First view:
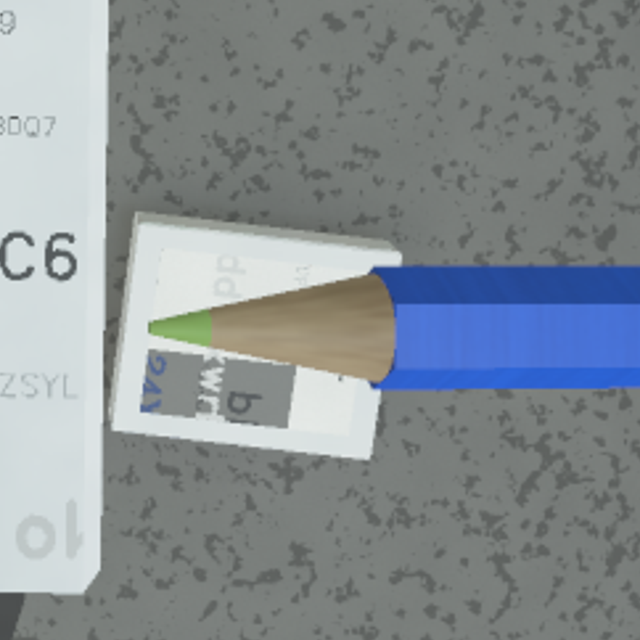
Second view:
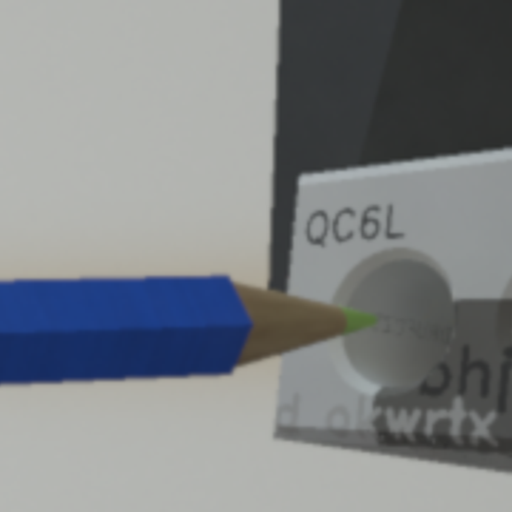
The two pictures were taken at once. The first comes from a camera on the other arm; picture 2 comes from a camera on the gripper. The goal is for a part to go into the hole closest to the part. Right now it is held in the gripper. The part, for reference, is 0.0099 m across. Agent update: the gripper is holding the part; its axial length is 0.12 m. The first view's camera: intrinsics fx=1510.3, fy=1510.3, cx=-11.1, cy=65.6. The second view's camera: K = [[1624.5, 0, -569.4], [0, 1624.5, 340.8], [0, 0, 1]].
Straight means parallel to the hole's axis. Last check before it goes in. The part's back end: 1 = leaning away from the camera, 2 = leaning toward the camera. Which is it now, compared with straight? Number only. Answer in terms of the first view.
1
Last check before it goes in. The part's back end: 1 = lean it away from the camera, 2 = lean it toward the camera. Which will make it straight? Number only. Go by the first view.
2
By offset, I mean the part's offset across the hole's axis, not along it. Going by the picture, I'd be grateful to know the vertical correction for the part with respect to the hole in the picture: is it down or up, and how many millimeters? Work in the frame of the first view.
Down, 2.4 mm
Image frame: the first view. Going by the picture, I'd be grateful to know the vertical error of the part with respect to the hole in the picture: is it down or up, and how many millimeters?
Up, 2.4 mm
